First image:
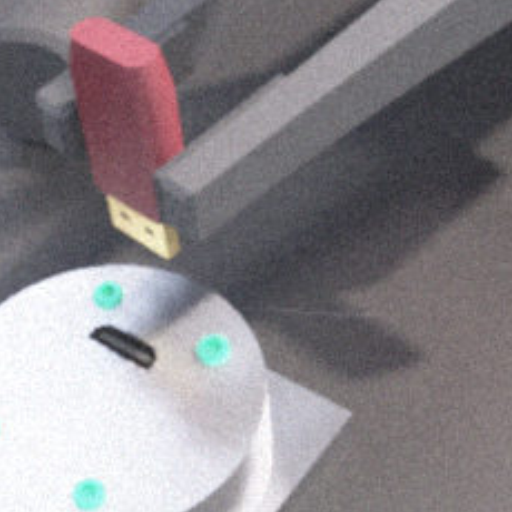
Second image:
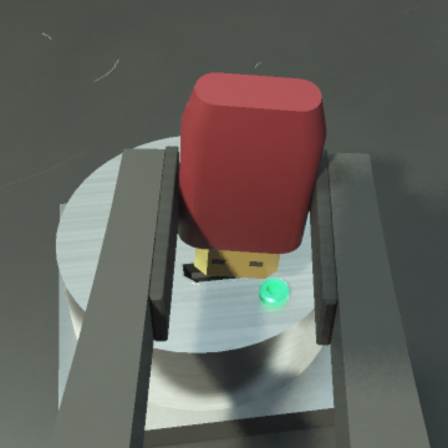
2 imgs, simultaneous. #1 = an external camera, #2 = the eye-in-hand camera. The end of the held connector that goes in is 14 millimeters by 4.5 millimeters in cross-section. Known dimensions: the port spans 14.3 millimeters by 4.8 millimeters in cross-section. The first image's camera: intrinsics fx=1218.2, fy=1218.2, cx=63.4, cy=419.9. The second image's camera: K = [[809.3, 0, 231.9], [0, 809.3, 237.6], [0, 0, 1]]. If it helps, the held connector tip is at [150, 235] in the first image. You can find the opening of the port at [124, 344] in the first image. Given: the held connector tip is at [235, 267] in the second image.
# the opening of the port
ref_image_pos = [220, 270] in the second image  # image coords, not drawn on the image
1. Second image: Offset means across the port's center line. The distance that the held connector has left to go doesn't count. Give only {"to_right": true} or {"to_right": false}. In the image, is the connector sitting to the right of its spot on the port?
{"to_right": true}
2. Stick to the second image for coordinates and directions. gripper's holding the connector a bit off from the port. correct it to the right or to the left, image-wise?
to the left
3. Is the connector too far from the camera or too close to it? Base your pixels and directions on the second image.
Too close to the camera, by 12 mm.
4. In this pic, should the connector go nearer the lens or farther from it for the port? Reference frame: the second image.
Farther
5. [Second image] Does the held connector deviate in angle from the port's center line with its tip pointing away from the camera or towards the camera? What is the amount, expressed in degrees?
Away, 3 deg
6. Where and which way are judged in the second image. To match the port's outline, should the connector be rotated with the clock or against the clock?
against
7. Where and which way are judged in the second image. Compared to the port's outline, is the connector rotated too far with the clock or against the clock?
with
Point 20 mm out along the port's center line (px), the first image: [107, 271]
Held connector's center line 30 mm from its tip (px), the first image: [123, 92]
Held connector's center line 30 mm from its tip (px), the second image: [252, 141]
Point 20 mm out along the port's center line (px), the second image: [219, 199]
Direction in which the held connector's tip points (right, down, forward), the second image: [-0.07, 0.62, 0.78]
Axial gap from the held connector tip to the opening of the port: 16 mm
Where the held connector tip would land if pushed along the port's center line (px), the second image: [234, 322]
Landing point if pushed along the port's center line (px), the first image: [161, 295]
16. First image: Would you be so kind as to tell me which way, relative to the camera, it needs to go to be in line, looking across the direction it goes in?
Toward the camera
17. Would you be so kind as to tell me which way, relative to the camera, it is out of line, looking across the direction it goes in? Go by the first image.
Away from the camera
